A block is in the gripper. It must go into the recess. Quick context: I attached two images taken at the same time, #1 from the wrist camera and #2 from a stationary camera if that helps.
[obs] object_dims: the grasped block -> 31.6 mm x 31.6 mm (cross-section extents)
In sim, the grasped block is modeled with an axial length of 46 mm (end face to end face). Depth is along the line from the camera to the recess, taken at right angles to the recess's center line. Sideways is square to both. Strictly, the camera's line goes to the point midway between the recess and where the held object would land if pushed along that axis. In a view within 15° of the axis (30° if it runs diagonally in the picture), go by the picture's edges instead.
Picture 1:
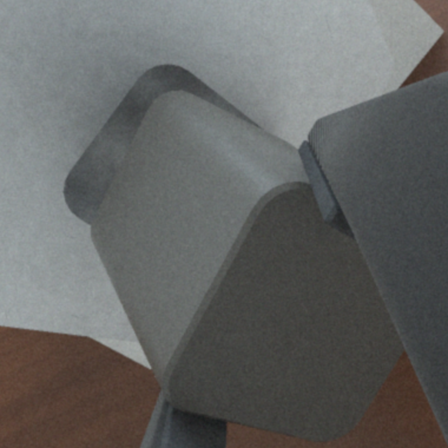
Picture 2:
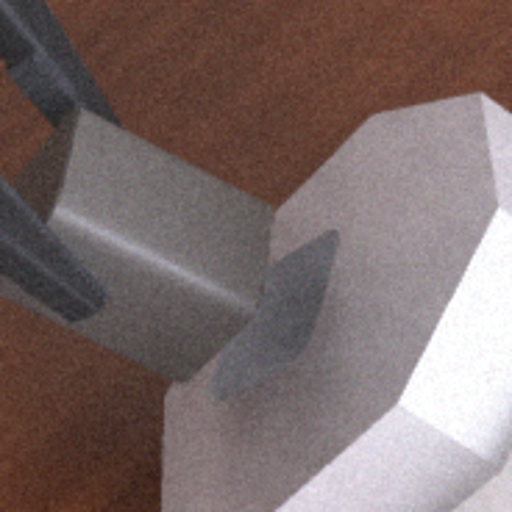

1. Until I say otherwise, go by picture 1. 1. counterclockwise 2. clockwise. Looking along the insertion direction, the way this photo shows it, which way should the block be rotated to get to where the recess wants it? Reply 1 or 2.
2
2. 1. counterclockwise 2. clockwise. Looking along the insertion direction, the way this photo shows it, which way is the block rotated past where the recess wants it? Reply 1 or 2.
1
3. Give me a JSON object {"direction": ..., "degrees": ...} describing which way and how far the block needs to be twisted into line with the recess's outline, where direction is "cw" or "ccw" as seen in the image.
{"direction": "cw", "degrees": 10}
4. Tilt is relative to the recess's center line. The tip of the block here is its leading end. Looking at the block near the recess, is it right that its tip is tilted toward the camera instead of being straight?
Yes
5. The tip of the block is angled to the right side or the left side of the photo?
It is angled to the left side.
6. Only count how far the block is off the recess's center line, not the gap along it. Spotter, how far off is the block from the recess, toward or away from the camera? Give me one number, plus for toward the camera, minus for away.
-1.1 mm
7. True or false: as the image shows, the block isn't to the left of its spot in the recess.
True
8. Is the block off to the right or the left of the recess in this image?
The right
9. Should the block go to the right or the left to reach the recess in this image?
The left
